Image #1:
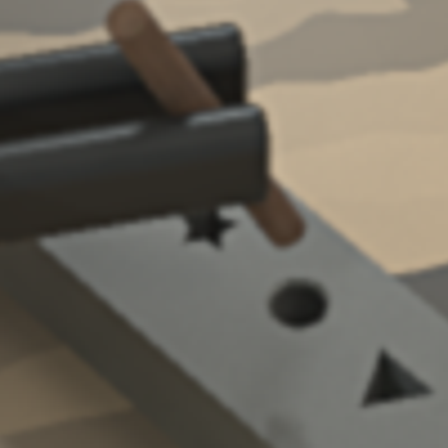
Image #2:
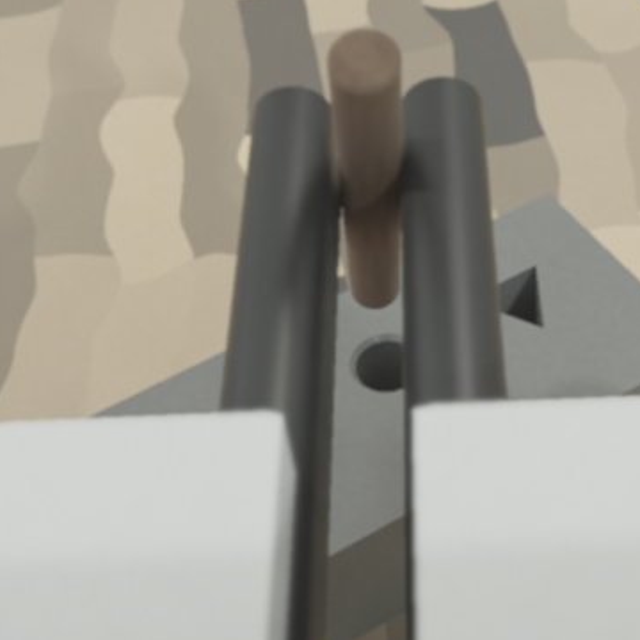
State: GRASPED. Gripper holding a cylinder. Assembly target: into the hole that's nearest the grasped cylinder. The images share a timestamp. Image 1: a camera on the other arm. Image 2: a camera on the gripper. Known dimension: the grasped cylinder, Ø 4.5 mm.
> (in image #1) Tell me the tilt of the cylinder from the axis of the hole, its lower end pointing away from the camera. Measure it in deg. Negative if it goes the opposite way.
9

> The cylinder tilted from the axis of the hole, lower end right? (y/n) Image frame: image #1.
yes
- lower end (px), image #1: (287, 231)
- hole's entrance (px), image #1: (298, 303)
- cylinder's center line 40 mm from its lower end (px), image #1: (135, 30)
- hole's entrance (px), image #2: (387, 362)
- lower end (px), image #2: (375, 286)
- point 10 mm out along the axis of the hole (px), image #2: (378, 294)
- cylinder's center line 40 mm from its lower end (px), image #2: (365, 77)
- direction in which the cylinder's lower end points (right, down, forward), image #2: [0.04, 0.40, 0.92]
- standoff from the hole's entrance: 12.4 mm
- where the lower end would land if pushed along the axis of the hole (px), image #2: (385, 372)
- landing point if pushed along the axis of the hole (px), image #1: (287, 304)

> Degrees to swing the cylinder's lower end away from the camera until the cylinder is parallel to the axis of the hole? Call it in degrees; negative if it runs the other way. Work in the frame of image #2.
-24

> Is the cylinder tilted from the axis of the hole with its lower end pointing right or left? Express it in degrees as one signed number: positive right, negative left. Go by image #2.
-1

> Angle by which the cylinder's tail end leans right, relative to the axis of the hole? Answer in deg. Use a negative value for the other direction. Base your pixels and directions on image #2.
1
